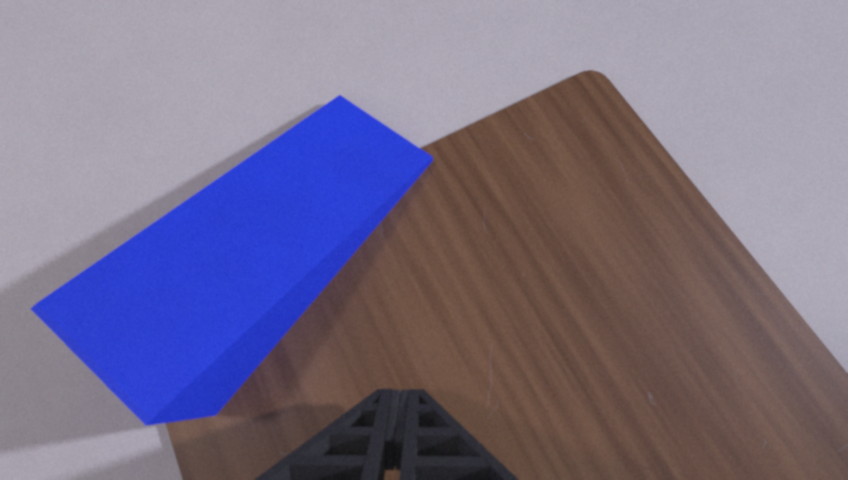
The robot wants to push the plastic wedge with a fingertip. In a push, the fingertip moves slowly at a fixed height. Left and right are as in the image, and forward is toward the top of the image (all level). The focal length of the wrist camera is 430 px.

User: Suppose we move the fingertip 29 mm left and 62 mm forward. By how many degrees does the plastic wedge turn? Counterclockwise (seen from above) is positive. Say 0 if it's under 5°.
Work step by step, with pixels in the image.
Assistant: The push goes from (401, 402) to (321, 214).
In the image, it goes mostly up.
The center of mass is at (240, 264).
The push's line passes right of the center of mass.
Pushing up, right of the center of mass, turns it counterclockwise.
Answer: 20
